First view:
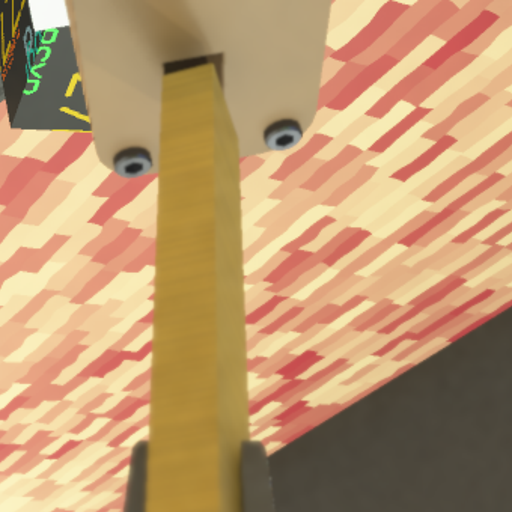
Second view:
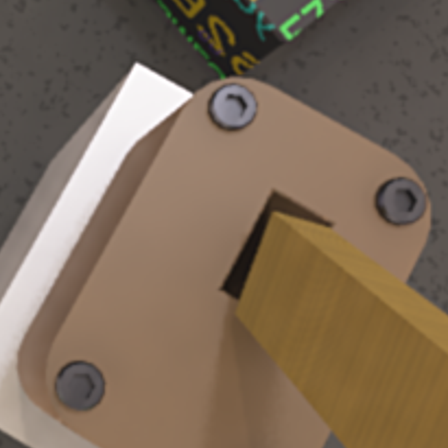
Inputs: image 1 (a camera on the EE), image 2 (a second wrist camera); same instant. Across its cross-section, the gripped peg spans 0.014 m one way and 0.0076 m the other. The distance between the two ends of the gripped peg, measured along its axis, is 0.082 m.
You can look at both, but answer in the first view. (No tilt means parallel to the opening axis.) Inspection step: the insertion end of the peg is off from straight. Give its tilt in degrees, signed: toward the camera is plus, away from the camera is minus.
-20°
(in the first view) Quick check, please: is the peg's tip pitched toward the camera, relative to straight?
No
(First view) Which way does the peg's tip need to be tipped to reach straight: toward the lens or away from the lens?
Toward the lens, by 20°.
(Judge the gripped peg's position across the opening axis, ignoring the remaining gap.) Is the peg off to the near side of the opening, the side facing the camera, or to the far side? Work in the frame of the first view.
near
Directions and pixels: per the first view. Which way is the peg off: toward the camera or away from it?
Toward the camera, 2 mm.
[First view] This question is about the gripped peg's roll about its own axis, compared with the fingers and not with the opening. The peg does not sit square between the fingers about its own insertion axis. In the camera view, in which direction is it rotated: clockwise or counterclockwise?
Counterclockwise
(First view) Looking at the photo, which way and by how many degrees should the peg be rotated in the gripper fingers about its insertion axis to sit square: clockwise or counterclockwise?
clockwise, 17°
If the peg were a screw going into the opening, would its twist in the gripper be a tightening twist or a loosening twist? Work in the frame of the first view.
It would be a loosening twist of 17 degrees.
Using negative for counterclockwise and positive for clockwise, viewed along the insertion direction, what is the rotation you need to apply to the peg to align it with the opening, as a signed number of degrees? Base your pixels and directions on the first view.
+14°
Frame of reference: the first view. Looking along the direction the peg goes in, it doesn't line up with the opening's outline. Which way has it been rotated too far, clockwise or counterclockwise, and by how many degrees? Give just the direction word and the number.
counterclockwise 14
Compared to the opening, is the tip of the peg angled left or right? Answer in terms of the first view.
Right.
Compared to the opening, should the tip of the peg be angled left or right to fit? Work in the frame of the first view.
Left.
